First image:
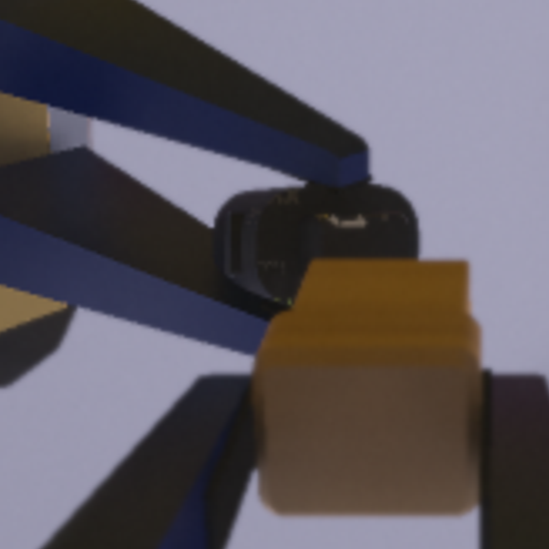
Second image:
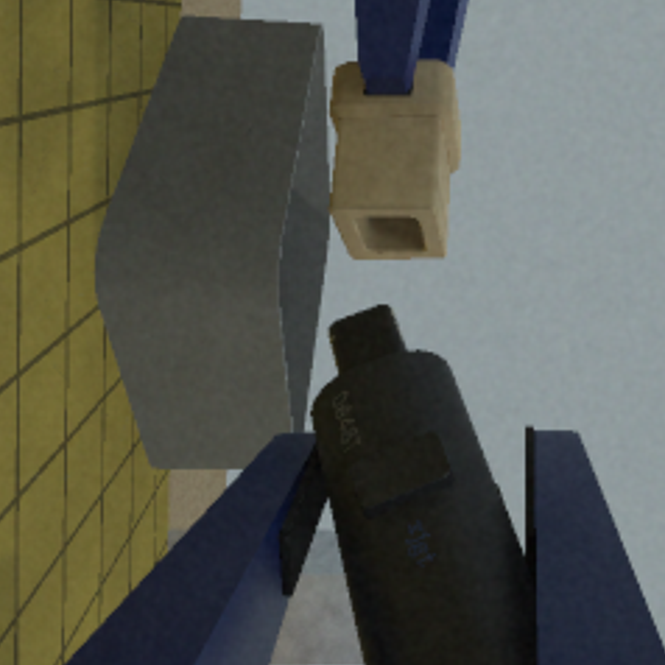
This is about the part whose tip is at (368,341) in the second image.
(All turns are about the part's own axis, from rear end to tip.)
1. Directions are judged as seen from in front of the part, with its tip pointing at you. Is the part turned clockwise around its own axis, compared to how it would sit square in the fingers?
yes

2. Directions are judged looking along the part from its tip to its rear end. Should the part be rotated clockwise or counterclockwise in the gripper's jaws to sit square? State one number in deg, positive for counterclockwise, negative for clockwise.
8

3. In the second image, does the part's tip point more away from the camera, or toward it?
away
